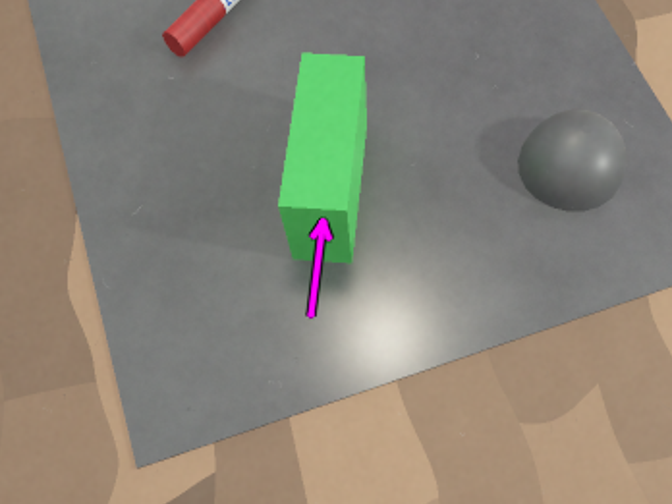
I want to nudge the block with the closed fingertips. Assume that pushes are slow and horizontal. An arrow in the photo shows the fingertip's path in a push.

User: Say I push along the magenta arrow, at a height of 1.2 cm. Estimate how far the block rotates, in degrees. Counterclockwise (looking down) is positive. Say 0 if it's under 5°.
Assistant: 0

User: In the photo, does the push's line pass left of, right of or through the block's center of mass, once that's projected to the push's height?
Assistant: Through it

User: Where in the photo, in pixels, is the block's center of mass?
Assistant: (327, 160)

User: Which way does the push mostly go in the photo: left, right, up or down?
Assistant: up
